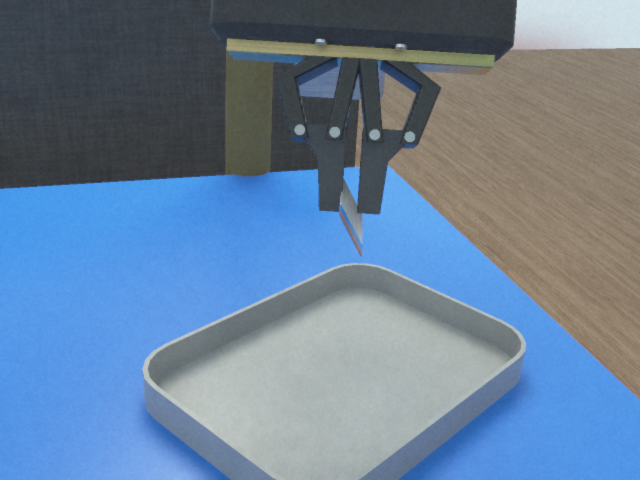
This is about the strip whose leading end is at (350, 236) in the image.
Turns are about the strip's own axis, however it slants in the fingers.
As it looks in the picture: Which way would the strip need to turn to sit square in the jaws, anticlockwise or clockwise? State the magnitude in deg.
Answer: Clockwise, 28°
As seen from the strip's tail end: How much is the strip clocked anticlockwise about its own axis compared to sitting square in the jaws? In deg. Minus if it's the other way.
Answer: -28
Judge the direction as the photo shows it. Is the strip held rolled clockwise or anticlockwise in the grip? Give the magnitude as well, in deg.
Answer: Anticlockwise, 28°
